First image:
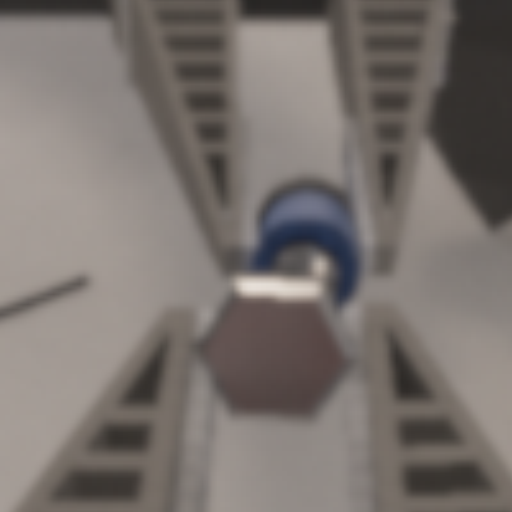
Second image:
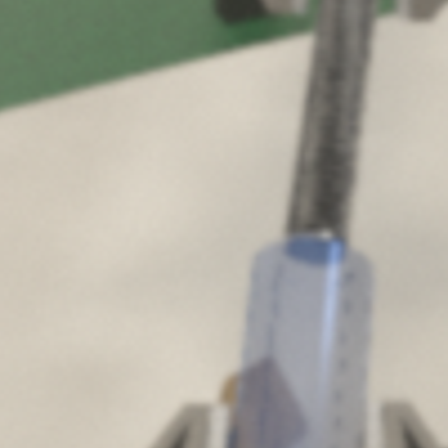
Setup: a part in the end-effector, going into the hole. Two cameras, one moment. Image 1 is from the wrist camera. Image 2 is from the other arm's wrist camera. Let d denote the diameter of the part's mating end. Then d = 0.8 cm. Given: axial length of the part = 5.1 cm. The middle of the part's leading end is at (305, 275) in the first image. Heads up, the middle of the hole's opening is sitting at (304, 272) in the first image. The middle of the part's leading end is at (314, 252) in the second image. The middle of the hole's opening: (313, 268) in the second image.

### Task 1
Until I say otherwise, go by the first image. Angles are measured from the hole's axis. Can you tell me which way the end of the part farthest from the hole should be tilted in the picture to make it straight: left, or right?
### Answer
Right
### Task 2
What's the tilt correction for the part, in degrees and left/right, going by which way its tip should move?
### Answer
2.3° left
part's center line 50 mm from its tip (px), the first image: (275, 353)
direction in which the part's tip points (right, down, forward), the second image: [-0.11, 0.89, -0.45]
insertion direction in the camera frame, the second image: [-0.07, 0.88, -0.47]
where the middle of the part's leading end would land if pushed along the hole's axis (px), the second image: (313, 268)
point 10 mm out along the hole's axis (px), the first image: (303, 285)
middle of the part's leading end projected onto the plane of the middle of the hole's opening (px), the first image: (305, 272)
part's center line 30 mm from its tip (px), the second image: (342, 46)
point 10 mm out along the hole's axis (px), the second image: (320, 193)
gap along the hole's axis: 2.1 mm
